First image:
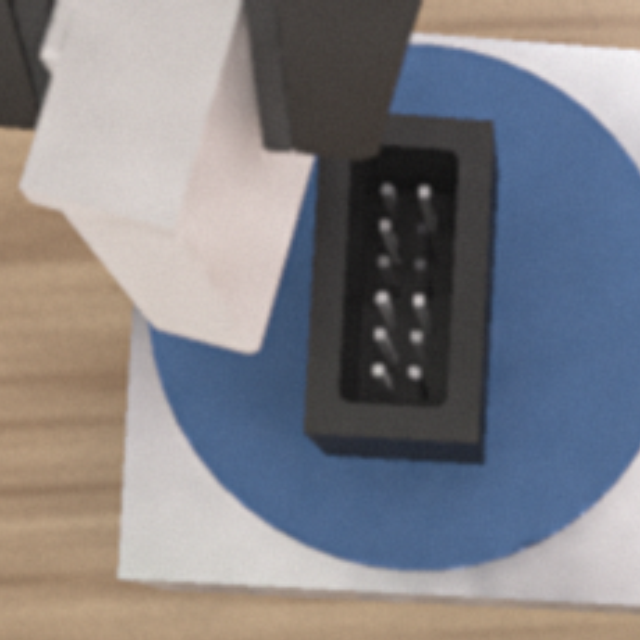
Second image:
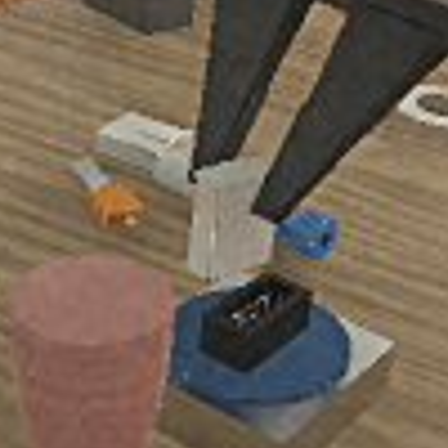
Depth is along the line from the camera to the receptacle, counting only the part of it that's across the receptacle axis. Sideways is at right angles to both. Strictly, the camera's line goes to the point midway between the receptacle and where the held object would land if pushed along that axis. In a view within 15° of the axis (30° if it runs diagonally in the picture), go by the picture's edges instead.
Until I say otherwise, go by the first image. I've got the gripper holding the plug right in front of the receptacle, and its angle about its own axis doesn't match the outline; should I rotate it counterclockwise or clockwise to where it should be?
Rotate it 11° counterclockwise.
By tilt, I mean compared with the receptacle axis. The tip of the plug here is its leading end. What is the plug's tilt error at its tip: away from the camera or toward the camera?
The tip is off by 3° toward the camera.
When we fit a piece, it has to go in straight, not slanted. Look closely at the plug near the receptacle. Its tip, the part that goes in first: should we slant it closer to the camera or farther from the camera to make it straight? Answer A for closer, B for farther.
B
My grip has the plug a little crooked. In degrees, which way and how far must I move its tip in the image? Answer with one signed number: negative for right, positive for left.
-3°
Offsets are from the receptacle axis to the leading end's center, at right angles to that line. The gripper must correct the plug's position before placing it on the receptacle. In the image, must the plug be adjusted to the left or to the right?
To the right
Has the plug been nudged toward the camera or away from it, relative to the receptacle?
Away from it
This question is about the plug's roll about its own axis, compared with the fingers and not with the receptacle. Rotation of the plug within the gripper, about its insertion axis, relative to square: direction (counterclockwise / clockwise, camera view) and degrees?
clockwise, 12°
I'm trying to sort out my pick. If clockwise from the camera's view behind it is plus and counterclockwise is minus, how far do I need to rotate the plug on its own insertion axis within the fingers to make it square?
-12°
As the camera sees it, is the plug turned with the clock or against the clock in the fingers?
with
